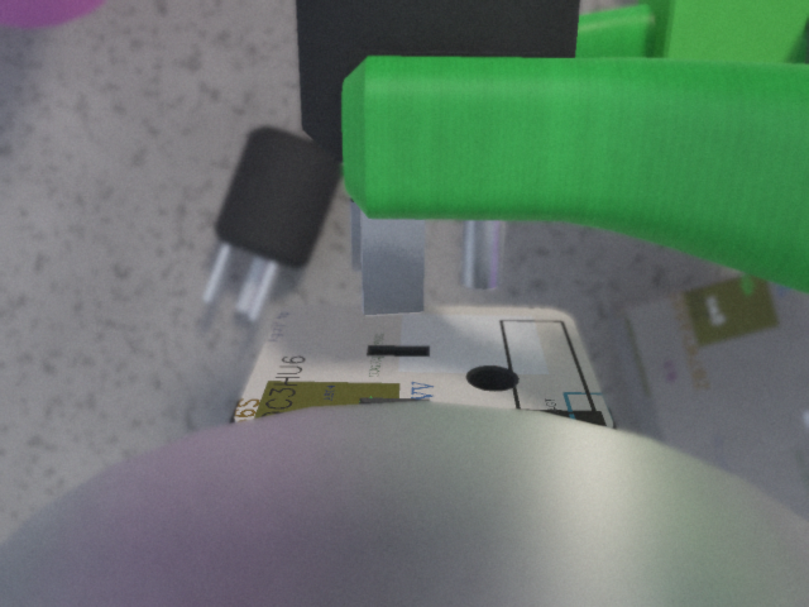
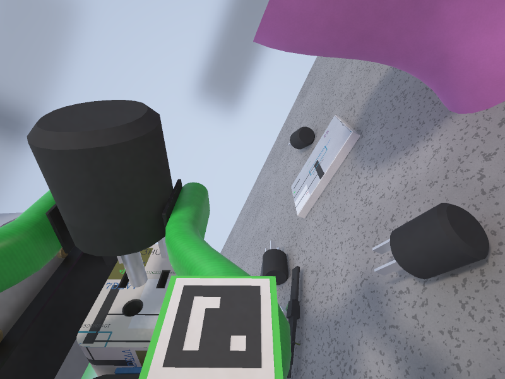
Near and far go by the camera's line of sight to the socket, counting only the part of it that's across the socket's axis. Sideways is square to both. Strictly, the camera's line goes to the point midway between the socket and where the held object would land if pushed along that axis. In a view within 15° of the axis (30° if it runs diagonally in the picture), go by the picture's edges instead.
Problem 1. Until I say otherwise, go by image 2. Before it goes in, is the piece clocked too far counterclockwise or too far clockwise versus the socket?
counterclockwise

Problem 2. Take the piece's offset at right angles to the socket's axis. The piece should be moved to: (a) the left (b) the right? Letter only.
a

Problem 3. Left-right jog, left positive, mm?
3.0 mm

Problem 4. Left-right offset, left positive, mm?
-3.0 mm
